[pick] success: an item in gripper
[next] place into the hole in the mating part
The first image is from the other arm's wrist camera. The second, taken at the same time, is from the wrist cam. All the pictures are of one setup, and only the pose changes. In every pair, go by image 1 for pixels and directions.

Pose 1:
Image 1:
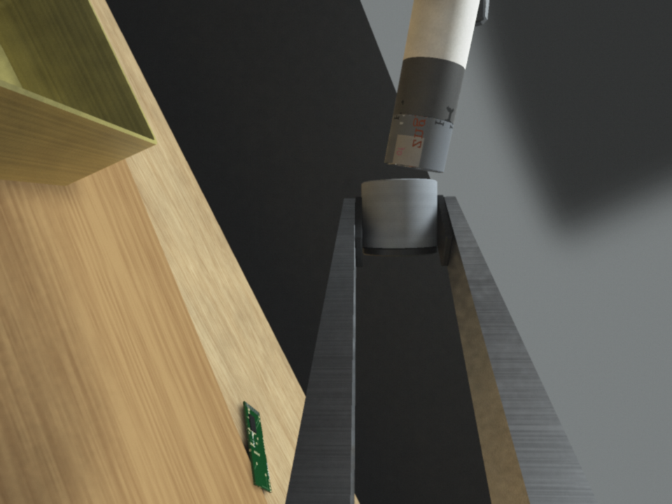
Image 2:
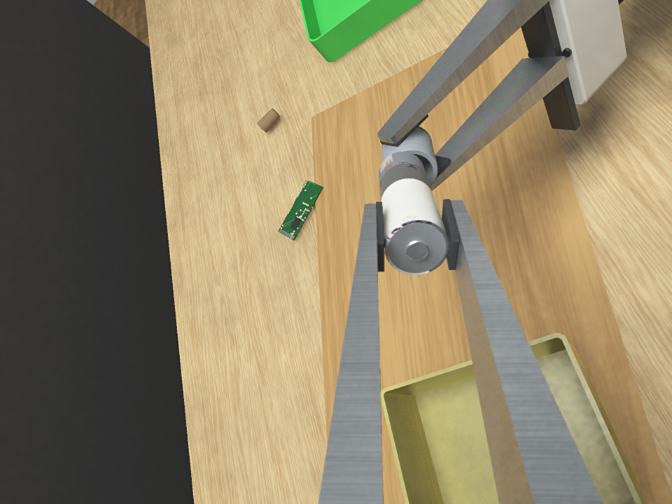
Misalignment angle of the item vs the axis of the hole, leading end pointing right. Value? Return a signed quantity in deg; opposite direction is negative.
-11
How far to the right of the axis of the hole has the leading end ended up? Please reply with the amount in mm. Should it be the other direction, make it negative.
+5.1
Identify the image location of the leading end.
[413, 168]
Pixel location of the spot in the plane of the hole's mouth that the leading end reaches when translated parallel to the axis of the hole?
[413, 182]

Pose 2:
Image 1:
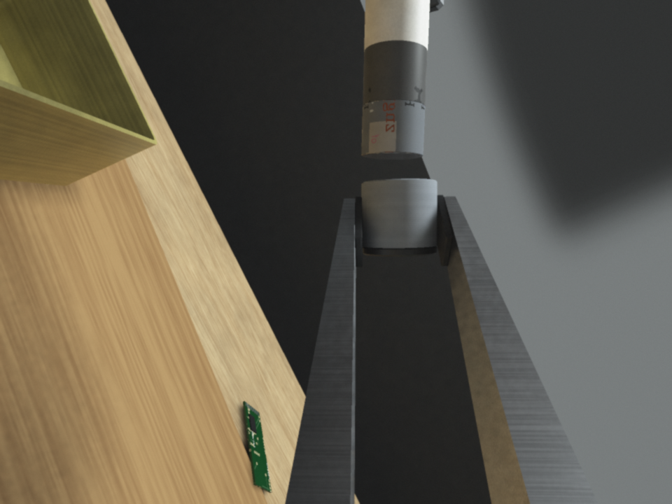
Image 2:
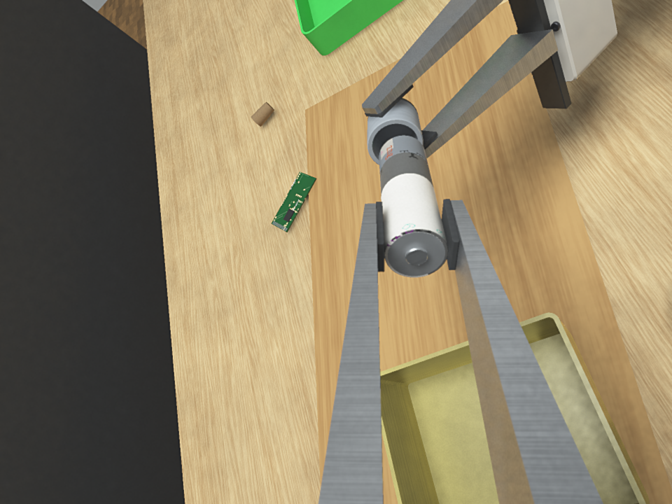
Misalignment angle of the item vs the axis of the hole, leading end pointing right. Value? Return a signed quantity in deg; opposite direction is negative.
-2
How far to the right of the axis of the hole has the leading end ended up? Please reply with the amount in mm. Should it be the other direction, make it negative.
-2.3
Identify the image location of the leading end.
[392, 156]
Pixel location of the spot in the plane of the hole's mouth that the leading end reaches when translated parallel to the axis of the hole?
[392, 181]
